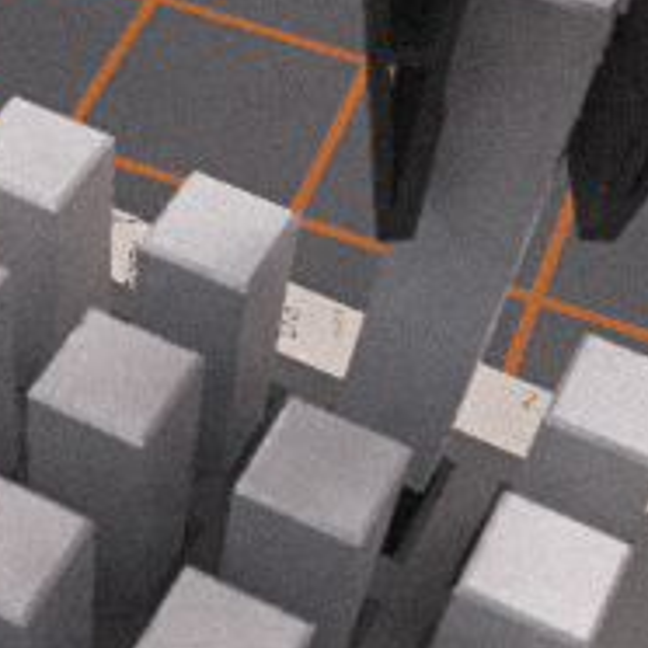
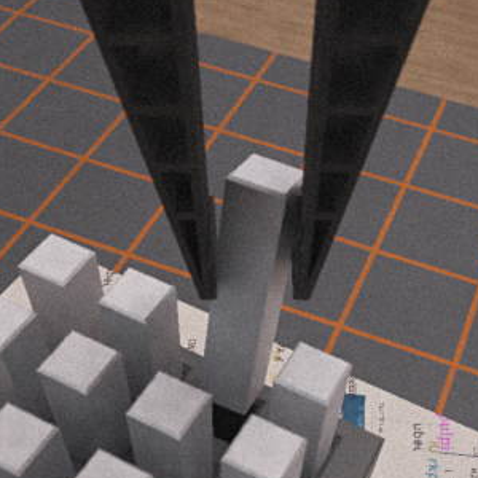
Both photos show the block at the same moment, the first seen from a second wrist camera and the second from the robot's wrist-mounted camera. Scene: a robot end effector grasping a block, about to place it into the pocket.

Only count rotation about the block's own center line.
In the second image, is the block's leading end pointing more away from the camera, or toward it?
Away
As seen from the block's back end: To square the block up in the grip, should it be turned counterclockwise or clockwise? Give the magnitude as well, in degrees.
24° counterclockwise
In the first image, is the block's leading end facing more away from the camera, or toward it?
Away
